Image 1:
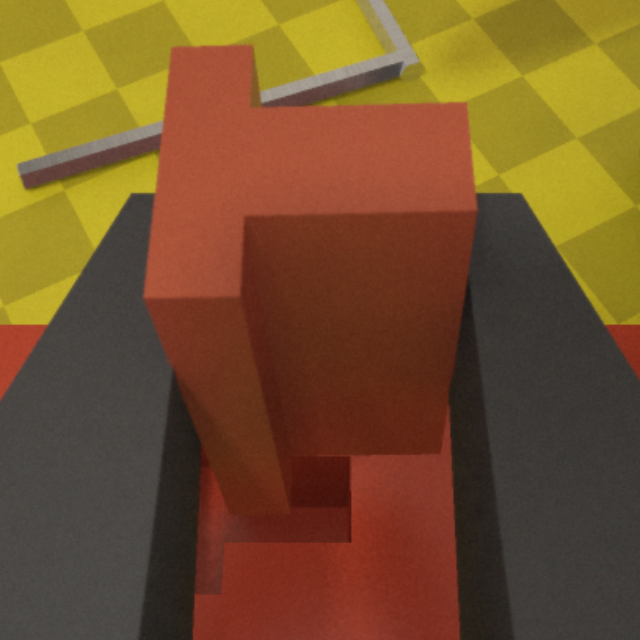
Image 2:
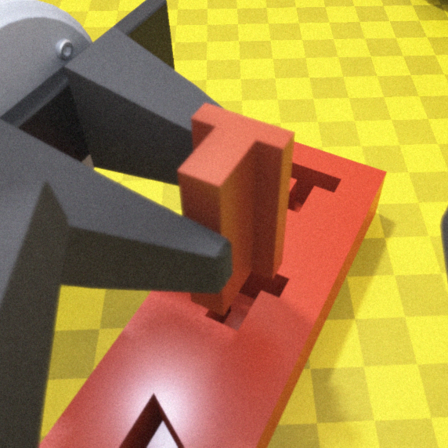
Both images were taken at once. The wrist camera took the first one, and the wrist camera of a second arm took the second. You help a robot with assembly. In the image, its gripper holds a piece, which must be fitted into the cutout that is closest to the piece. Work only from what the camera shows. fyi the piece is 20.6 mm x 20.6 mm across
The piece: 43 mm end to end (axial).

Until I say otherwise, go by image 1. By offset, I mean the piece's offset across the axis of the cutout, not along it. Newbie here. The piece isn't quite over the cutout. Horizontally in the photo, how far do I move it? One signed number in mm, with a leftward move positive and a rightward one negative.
+9.3 mm
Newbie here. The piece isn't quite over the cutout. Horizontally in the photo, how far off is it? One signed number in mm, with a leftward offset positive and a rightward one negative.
-9.3 mm
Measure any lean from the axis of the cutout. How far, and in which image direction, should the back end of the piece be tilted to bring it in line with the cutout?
2° to the right
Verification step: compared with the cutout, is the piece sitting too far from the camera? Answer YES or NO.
YES
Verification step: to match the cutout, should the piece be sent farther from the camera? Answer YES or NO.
NO
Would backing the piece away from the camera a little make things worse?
Yes
